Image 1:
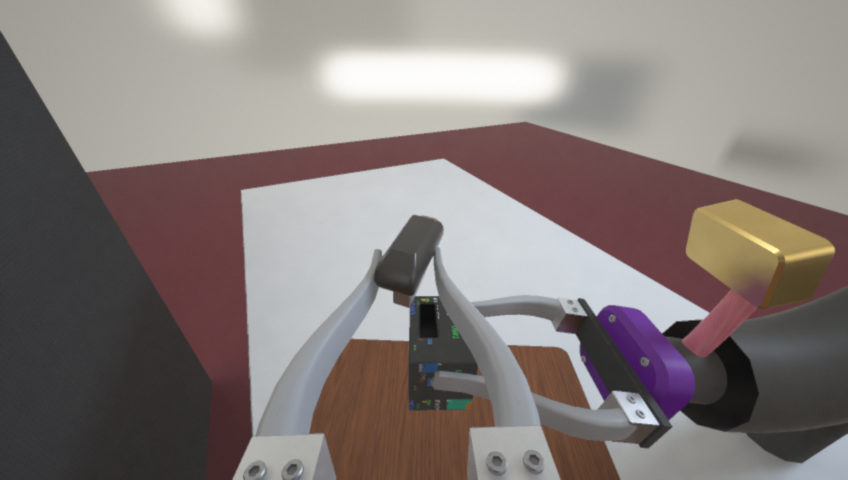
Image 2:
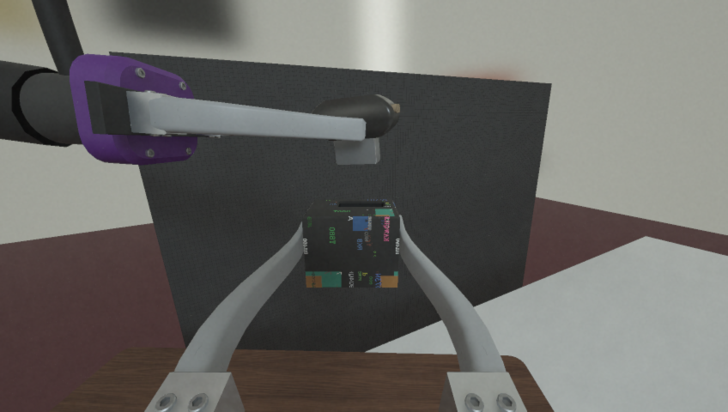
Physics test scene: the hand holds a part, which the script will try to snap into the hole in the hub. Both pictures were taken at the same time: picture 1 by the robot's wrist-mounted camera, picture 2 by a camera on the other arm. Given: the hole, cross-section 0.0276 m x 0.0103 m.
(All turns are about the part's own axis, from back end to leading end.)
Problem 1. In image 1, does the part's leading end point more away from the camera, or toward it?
Away

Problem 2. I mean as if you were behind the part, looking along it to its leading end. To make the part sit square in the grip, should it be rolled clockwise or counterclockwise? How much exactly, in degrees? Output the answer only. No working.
Counterclockwise, 20°

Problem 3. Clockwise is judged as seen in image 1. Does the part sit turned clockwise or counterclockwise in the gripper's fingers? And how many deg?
Clockwise, 20°

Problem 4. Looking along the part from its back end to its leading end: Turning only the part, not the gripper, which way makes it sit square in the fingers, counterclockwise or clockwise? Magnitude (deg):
Counterclockwise, 20°

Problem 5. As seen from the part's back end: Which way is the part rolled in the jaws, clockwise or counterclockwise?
Clockwise
